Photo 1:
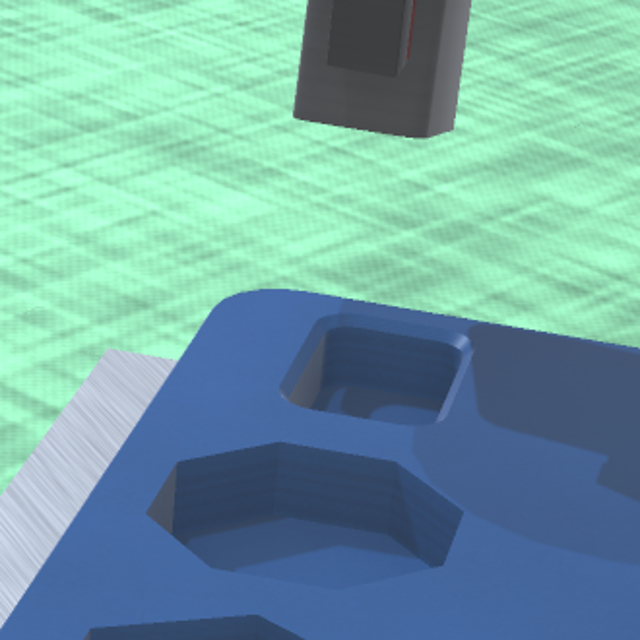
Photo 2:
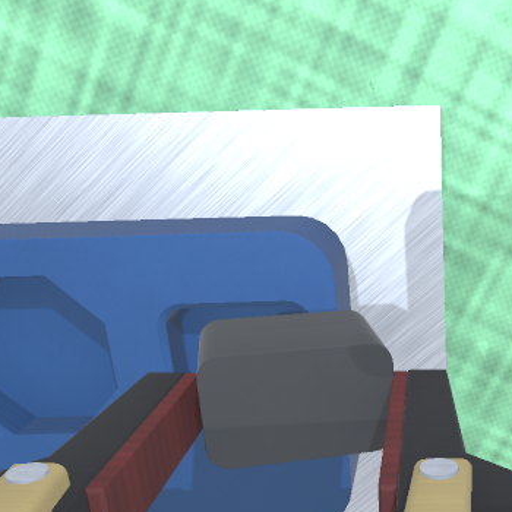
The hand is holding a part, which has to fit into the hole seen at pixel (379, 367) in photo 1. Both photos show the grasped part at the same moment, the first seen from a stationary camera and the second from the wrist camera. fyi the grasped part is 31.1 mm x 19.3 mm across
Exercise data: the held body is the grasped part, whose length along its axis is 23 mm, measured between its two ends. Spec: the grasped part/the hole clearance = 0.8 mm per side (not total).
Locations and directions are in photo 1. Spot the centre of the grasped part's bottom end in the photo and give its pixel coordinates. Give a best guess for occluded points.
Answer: [375, 123]

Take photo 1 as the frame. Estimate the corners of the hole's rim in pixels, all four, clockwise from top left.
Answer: [331, 313], [469, 337], [431, 425], [283, 399]

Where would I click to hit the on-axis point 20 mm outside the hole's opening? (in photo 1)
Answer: [393, 236]

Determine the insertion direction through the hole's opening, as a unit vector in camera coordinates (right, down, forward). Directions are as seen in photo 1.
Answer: [-0.13, 0.88, 0.45]

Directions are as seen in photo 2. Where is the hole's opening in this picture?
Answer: [239, 352]

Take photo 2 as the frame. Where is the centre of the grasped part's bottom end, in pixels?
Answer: [288, 364]

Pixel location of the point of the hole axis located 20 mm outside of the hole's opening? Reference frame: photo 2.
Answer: [215, 382]

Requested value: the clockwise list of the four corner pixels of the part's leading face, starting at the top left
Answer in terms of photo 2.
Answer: [196, 321], [367, 308], [371, 402], [209, 419]

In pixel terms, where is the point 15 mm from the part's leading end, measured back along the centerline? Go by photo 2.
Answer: [296, 390]

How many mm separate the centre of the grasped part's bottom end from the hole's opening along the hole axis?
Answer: 29.7 mm

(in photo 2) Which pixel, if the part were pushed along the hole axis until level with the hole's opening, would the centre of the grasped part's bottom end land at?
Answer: [311, 321]

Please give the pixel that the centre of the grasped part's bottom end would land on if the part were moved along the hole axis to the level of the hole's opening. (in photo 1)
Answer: [356, 314]

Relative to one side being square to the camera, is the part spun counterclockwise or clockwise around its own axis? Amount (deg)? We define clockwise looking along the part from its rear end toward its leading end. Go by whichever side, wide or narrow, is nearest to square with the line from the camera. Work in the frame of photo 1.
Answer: 10° clockwise

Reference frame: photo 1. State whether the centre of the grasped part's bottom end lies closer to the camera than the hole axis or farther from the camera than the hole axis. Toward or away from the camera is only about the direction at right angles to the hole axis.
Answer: Farther

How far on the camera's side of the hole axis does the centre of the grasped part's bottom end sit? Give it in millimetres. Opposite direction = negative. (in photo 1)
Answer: -18.3

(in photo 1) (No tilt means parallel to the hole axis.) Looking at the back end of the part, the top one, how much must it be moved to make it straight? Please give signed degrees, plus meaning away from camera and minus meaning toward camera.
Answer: -15°

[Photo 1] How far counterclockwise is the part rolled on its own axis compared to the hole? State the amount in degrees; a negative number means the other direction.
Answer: -1

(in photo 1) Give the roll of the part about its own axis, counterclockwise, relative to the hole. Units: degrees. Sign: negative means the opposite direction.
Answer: -1
